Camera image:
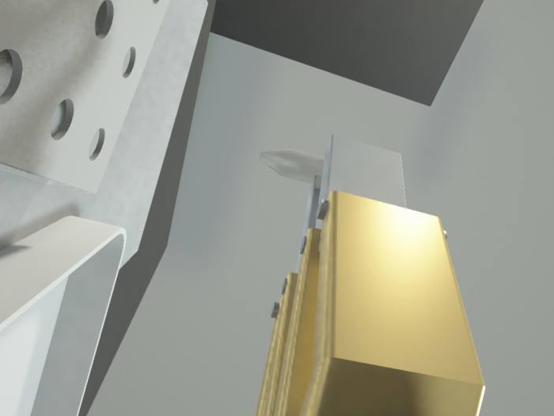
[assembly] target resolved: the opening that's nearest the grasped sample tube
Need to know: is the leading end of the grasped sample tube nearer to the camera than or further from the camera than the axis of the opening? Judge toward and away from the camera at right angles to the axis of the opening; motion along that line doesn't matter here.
further
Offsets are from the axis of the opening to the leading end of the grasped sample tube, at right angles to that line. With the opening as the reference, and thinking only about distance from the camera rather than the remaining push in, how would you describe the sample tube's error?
Further from the camera than the target
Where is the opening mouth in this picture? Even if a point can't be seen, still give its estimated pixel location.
(62, 119)
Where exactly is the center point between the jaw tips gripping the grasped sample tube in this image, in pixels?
(353, 172)
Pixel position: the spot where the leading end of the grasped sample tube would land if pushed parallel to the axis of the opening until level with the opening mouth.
(76, 102)
